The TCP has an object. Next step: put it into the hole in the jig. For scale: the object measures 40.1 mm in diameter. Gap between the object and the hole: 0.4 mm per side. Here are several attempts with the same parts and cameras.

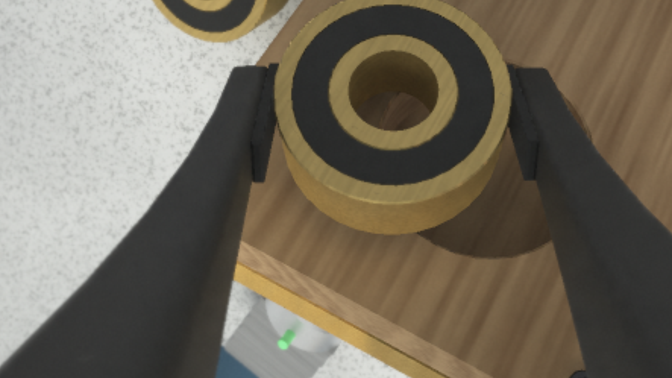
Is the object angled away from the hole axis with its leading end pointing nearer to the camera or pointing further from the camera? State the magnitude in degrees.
1.0° further

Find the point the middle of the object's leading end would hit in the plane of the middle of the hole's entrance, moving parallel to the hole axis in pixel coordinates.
(392, 139)

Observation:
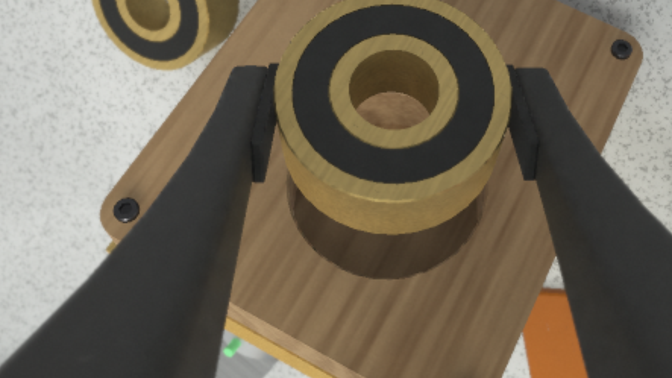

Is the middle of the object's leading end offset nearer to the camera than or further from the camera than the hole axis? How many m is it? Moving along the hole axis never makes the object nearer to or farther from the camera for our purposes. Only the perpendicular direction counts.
0.000 m

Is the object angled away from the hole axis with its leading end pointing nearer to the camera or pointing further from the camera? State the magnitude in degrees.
0.0°

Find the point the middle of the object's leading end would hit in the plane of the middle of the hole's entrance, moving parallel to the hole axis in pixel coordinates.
(388, 179)

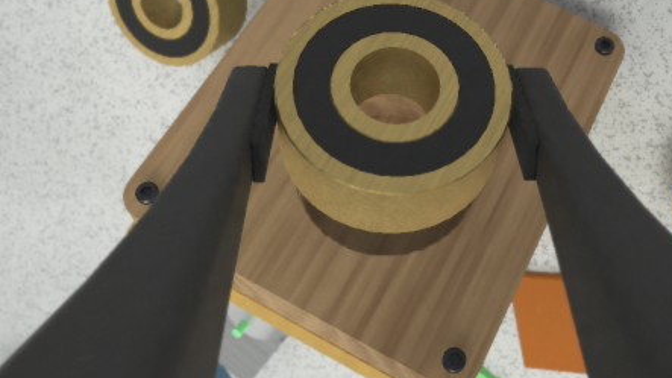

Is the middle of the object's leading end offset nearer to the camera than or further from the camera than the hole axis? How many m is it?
0.009 m nearer

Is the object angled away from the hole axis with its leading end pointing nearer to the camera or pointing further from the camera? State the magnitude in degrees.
3.6° nearer

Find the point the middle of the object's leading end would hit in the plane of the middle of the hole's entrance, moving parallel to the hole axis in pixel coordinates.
(385, 202)

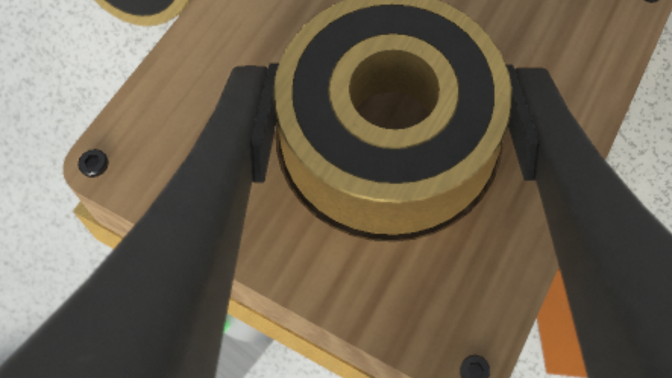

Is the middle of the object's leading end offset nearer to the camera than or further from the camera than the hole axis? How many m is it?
0.000 m

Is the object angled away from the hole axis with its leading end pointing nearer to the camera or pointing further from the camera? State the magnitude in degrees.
0.4° nearer

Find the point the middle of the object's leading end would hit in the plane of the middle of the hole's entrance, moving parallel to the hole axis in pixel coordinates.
(391, 130)
